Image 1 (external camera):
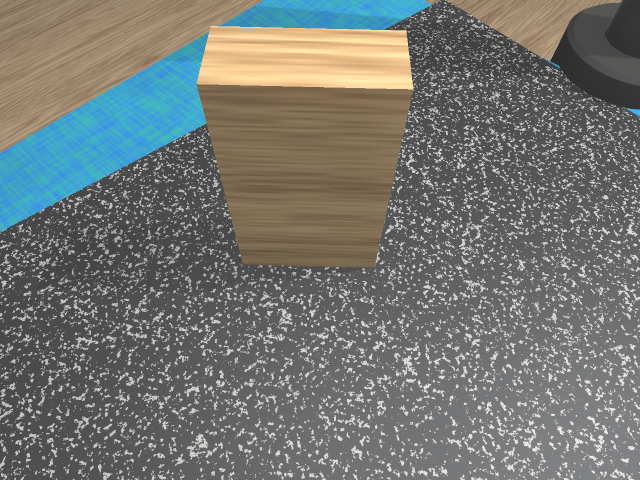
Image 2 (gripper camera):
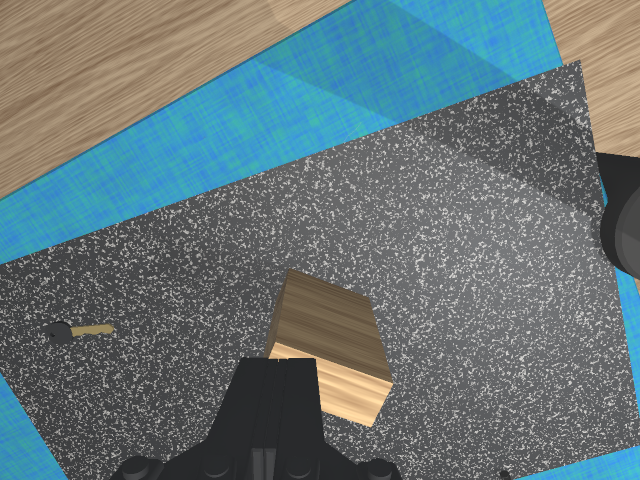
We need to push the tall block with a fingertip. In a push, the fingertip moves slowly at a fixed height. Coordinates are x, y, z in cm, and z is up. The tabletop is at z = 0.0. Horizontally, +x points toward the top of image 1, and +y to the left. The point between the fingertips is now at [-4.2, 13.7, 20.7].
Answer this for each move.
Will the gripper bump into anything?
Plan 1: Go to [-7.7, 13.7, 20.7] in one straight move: No
